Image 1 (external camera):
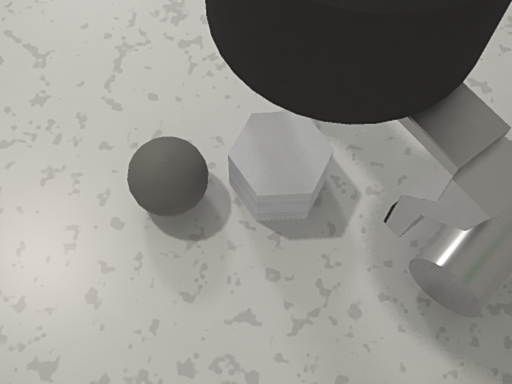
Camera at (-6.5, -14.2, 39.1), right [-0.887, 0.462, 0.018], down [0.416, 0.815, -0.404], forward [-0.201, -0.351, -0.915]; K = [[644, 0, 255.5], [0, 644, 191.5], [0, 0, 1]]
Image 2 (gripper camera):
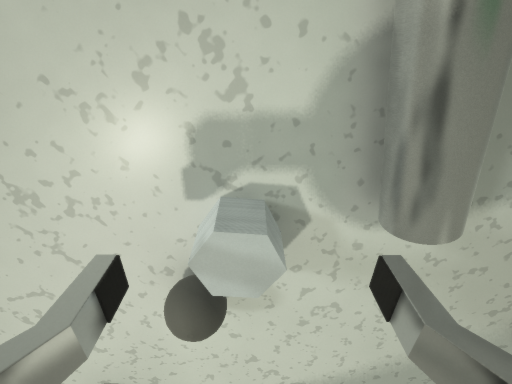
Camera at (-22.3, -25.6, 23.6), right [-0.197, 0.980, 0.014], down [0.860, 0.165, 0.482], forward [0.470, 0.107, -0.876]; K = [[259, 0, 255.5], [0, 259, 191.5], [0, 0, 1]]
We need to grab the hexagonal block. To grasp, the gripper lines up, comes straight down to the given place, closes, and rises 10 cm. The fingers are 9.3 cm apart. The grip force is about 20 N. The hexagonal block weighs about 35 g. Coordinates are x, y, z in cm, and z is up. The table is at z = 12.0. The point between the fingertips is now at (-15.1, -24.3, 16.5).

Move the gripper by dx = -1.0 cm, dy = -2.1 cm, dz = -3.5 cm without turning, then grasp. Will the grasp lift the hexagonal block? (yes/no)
no

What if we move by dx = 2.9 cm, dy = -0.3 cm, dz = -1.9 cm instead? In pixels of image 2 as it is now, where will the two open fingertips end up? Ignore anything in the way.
(137, 284) and (328, 284)

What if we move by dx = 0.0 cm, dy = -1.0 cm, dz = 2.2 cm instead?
(57, 323) and (372, 322)
